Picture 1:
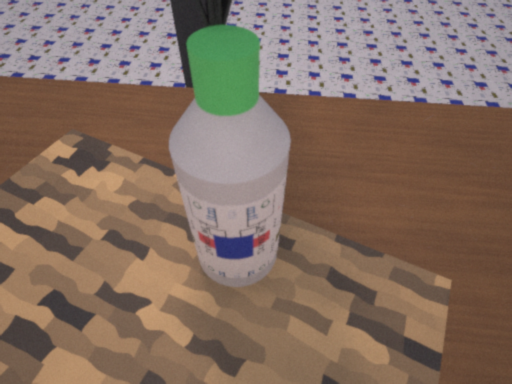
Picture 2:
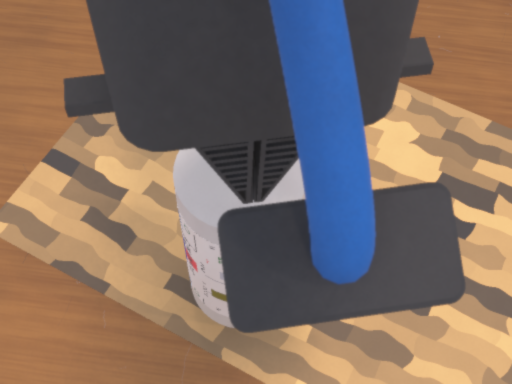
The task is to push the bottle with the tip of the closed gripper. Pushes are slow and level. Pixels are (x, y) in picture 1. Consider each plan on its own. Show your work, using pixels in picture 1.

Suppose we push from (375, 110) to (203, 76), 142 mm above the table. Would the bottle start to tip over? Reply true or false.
Center of mass: (234, 195)
The push is 142 mm up, and the edge of the base is 30 mm past the center of mass.
Tipping takes table friction over about 0.2, and most tables have more.
Answer: true

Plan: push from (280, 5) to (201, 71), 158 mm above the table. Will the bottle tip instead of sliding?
Center of mass: (234, 195)
The push is 158 mm up, and the edge of the base is 30 mm past the center of mass.
Tipping takes table friction over about 0.2, and most tables have more.
Answer: Yes
